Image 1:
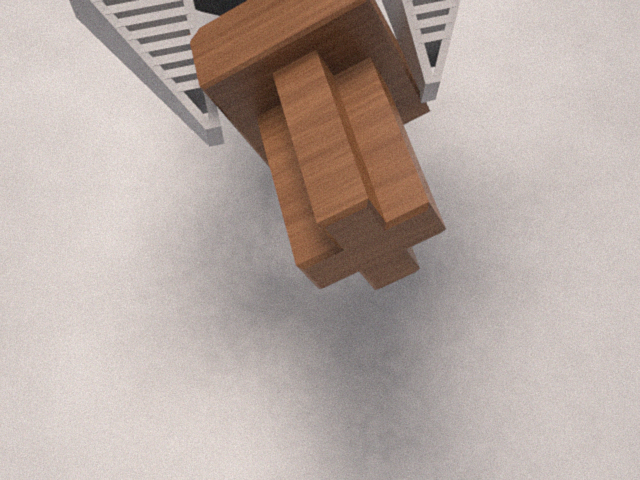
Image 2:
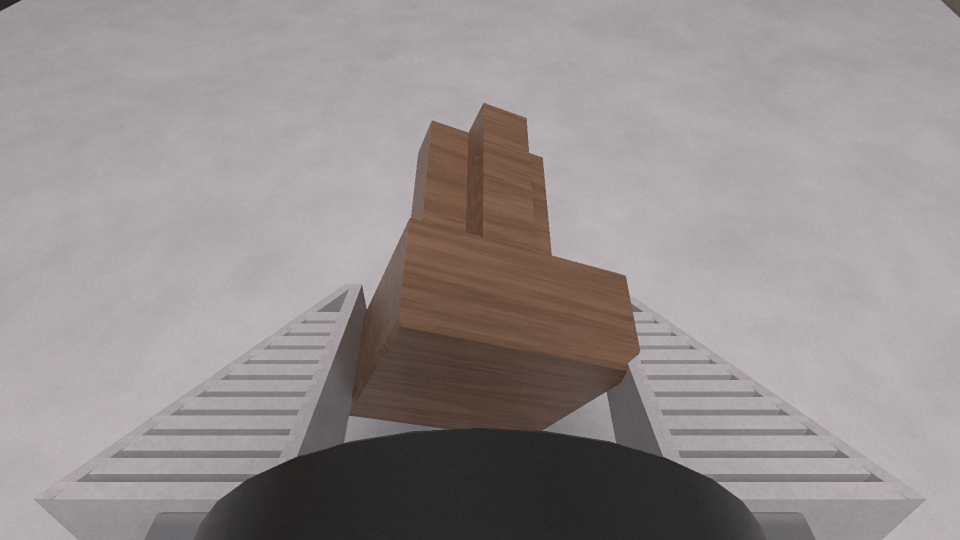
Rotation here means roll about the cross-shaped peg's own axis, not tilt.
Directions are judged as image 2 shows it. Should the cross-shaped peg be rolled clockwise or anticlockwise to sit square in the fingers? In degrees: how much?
anticlockwise, 22.7°
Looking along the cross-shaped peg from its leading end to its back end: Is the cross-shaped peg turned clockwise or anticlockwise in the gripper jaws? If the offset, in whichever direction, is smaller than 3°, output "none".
anticlockwise
